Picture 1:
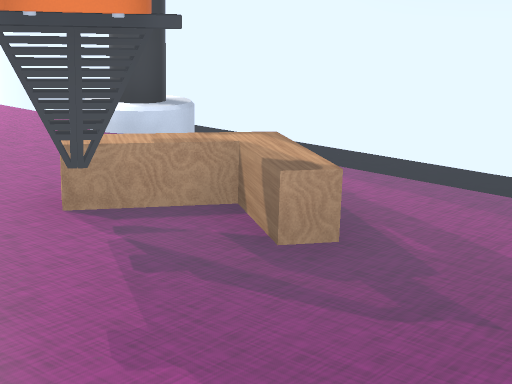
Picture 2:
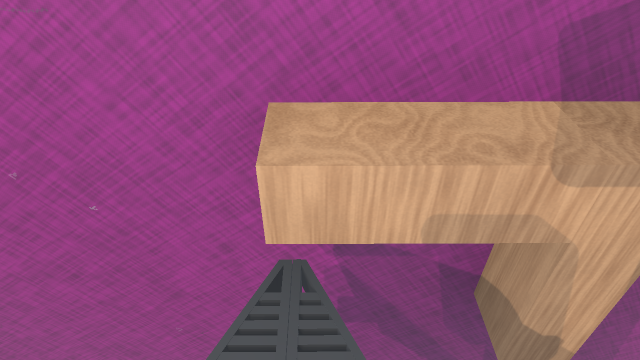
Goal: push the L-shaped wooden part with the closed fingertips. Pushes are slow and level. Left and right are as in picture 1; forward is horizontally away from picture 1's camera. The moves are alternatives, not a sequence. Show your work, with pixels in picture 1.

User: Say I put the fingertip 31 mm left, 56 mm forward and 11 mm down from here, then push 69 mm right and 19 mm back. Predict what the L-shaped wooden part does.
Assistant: Center of mass: (215, 175)
Path: (42, 162) to (174, 173)
The line of the push goes through the center of mass.
The fingertip meets that side 60° from head-on, so it slides along it, and the force ends up right of the center of mass.
That turns it counterclockwise.
Answer: It slides, and turns counterclockwise by about 10° (seen from above).

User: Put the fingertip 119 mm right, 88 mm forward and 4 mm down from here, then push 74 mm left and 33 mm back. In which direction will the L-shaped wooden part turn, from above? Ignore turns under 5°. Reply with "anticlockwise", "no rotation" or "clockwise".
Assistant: Center of mass: (215, 175)
Path: (330, 147) to (191, 154)
Looking along the push, its line passes 28 mm right of the center of mass.
Pushing on the right turns it counterclockwise.
Answer: anticlockwise

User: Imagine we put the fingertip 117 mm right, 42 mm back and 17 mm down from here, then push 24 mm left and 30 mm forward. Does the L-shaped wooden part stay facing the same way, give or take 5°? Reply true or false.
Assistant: Center of mass: (215, 175)
Path: (354, 238) to (290, 216)
Looking along the push, its line passes 1 mm right of the center of mass.
That leaves almost no lever to turn it.
Answer: true

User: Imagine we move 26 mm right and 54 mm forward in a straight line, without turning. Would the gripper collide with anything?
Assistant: Path of the gripper's tip: (77, 165) to (152, 145)
Height above the table: 25 mm to 25 mm
After 19 mm, a finger hits the L-shaped wooden part at (108, 143).
Answer: Yes.

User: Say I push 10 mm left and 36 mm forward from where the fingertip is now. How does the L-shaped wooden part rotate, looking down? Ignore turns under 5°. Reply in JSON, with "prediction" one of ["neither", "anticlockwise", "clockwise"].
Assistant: Center of mass: (215, 175)
Path: (77, 165) to (74, 150)
Looking along the push, its line passes 65 mm left of the center of mass.
Pushing on the left turns it clockwise.
Answer: {"prediction": "clockwise"}
